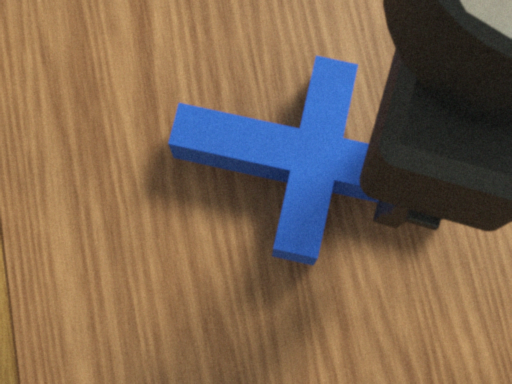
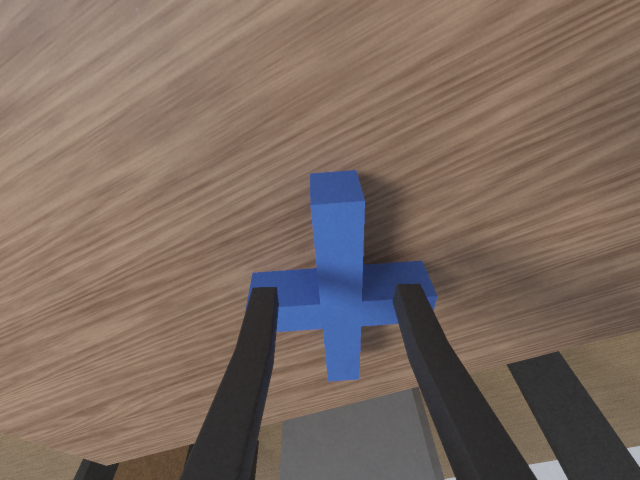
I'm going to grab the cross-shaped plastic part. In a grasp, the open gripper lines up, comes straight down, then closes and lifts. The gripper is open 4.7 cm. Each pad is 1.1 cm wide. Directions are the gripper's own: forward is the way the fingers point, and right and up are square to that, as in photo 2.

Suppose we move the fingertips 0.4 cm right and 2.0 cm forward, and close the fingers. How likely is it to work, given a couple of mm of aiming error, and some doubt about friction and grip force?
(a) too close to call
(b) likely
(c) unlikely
a

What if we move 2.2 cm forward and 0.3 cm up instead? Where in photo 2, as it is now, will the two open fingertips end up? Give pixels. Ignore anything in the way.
(280, 254) and (384, 252)

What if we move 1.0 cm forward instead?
(279, 277) and (389, 275)
